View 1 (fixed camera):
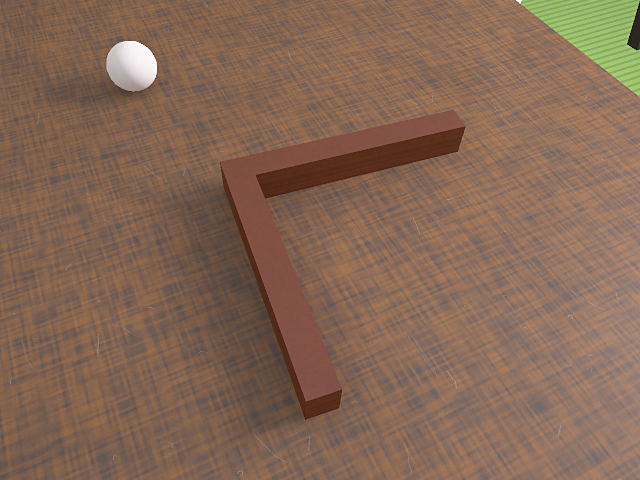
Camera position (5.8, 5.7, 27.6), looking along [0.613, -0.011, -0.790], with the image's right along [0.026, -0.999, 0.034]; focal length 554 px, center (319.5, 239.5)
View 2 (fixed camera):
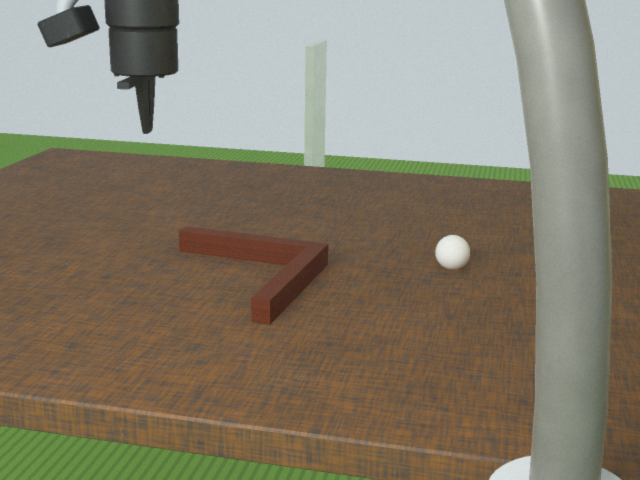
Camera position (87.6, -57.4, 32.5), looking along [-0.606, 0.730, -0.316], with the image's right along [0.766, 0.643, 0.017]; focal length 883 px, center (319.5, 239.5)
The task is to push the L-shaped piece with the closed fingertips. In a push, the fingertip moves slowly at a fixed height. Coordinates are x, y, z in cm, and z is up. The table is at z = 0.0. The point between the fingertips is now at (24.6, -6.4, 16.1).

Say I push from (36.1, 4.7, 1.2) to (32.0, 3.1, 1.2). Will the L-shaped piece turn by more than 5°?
Yes
